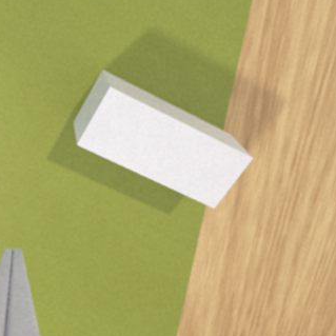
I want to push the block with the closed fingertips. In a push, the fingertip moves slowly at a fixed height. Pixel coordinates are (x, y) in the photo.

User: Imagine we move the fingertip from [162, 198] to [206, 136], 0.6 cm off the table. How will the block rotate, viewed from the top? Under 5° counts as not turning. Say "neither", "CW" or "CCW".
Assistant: CCW

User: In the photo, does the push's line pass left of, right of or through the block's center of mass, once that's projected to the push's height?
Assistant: Right of it

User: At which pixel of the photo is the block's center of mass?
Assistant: [158, 139]

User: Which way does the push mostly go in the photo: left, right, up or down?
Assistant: up
